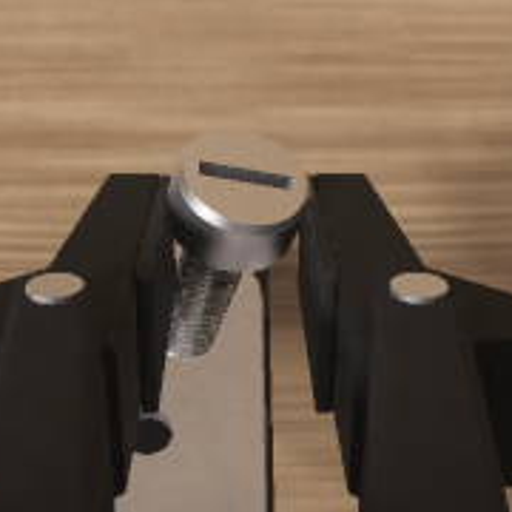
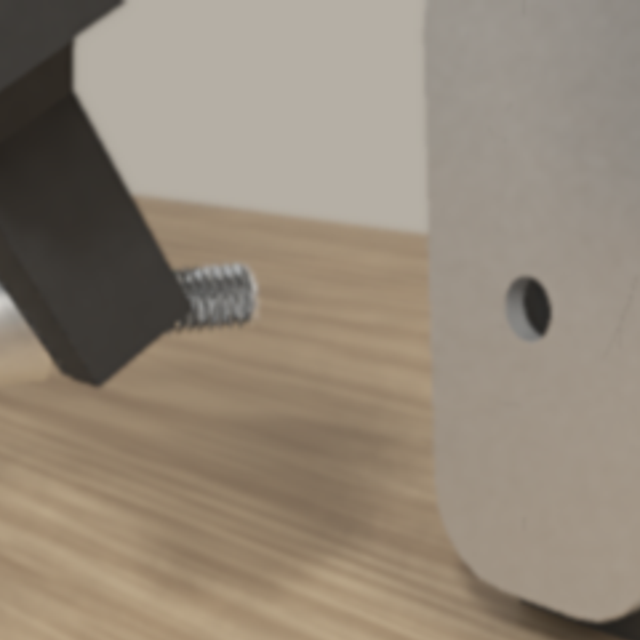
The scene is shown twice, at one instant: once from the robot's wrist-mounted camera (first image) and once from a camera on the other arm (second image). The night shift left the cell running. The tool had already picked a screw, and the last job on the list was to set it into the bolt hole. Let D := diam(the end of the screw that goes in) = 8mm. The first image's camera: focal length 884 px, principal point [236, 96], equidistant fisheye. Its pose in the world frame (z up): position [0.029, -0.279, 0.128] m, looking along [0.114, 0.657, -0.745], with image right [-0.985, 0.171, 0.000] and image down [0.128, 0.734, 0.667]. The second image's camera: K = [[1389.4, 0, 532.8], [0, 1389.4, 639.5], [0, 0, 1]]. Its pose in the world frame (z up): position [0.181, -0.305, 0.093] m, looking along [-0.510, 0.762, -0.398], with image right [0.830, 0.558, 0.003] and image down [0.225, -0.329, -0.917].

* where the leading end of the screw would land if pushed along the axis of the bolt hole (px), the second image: [484, 260]
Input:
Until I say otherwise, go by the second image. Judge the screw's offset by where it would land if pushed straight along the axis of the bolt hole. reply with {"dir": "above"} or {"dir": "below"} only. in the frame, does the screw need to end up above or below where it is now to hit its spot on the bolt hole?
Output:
{"dir": "below"}
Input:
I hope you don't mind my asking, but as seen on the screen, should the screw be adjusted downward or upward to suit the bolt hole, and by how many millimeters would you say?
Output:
Downward, 7.5 mm
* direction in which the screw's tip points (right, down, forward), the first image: [-0.24, 0.72, 0.65]
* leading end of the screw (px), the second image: [246, 295]
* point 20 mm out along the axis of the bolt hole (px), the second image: [422, 328]
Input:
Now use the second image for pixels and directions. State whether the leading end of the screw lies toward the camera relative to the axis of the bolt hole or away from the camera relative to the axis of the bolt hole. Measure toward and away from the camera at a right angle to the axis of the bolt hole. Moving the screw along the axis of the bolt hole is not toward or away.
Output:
away
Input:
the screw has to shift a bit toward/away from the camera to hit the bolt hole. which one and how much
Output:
toward, 7.2 mm
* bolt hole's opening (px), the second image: [528, 309]
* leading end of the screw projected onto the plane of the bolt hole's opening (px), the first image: [195, 461]
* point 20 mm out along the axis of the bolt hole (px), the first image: [136, 376]
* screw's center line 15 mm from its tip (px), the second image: [126, 305]
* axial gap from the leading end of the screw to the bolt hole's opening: 41.1 mm
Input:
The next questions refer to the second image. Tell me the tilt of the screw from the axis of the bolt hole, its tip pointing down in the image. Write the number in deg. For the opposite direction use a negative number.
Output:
3.5
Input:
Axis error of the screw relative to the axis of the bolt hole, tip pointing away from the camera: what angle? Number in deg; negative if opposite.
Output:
-13.6
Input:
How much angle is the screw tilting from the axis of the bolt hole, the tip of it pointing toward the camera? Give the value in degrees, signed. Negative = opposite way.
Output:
13.6
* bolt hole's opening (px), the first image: [147, 431]
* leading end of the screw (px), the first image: [184, 336]
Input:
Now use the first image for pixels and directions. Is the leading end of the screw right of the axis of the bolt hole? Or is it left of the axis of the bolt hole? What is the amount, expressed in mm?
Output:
right, 7.7 mm
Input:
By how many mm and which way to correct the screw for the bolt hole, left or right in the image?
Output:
7.7 mm left
